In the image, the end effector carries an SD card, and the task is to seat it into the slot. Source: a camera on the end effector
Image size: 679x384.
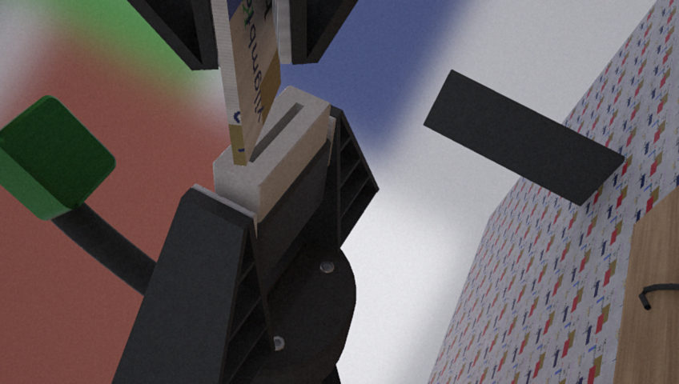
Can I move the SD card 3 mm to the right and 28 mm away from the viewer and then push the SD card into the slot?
No. Swing the SD card's back end 5 deg to the right and 5 deg toward the viewer, pivoting on its leading end. Twist it 18 deg clockwise, as seen from its back end. Then make that move, and push it straight in.
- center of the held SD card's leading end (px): [259, 121]
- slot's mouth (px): [275, 131]
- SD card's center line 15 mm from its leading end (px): [252, 46]
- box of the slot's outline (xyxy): [243, 102, 304, 163]
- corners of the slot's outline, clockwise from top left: [296, 102], [304, 105], [252, 163], [243, 158]
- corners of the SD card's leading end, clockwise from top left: [270, 83], [281, 84], [246, 167], [234, 165]
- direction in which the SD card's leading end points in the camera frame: [-0.03, 0.71, 0.70]
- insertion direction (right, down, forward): [-0.11, 0.64, 0.76]
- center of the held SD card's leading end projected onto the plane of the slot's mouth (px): [258, 220]
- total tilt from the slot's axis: 7 deg
